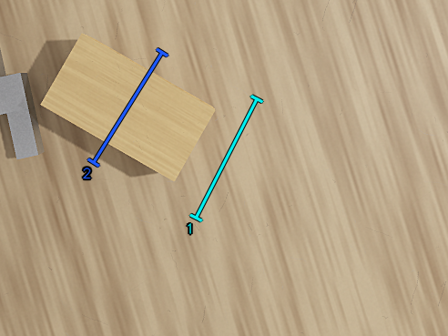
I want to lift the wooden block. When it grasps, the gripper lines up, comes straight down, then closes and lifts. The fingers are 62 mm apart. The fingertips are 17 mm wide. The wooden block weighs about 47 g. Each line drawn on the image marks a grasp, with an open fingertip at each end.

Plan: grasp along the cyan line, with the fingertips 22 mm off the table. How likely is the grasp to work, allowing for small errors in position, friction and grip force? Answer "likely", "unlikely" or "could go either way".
unlikely
